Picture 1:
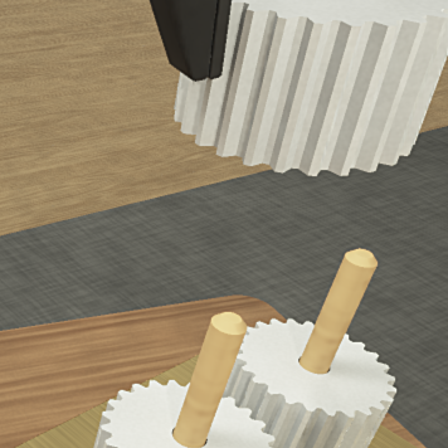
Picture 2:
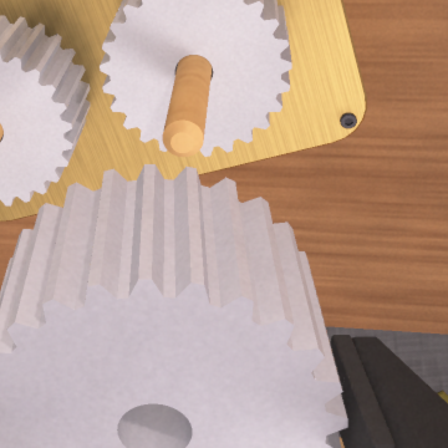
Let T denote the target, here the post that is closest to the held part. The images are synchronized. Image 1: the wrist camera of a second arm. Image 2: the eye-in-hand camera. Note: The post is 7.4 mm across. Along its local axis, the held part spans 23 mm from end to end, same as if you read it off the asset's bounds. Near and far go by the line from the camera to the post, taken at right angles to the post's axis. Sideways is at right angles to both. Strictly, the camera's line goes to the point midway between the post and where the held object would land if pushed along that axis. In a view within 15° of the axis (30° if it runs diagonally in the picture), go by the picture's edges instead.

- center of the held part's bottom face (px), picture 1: (290, 121)
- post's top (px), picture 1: (231, 317)
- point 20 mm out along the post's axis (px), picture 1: (261, 232)
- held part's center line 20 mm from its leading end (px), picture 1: (321, 5)
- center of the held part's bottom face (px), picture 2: (157, 297)
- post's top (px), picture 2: (182, 142)
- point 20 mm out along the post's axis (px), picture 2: (172, 200)
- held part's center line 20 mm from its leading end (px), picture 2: (155, 408)
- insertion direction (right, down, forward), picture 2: [0.16, -0.47, 0.87]
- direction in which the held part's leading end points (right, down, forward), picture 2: [0.08, -0.47, 0.88]
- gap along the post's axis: 40.9 mm
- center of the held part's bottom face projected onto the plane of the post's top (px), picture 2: (180, 156)
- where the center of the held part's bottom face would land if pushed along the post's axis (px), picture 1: (225, 310)

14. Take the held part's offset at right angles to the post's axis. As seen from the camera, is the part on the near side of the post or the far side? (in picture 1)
far

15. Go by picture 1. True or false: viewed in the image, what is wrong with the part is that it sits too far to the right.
False

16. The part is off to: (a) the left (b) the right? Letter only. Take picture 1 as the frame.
a

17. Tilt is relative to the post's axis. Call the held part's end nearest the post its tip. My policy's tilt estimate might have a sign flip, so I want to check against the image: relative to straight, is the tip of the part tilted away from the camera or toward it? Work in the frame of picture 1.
The tip is tilted away from the camera.

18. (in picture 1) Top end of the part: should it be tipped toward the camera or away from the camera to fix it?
away

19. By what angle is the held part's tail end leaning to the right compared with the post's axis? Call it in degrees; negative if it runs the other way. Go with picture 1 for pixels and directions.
-4

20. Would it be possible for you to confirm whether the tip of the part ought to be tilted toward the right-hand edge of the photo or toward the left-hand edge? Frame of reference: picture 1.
It ought to be tilted toward the left-hand edge.

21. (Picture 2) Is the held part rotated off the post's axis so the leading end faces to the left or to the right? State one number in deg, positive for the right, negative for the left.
-5

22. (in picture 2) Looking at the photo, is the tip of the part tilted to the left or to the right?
To the left.

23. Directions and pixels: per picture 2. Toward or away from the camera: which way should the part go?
Toward the camera

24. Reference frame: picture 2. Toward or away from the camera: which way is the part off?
Away from the camera
